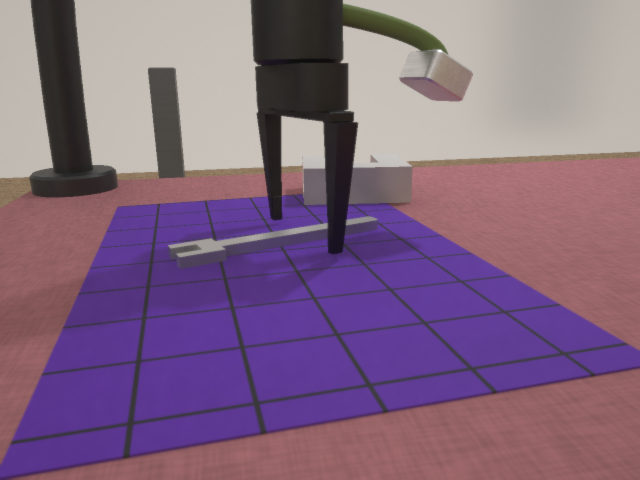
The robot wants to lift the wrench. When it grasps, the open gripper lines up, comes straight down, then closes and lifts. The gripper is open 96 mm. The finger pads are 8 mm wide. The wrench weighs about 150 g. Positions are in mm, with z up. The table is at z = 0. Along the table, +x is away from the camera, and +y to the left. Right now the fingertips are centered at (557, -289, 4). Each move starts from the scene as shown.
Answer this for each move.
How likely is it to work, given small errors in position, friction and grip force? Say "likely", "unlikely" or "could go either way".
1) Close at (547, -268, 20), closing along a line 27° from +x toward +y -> unlikely
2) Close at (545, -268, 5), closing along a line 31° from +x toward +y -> could go either way
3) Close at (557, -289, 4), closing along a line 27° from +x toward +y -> likely
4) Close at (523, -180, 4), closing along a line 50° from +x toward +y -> unlikely
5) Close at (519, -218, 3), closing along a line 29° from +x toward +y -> likely
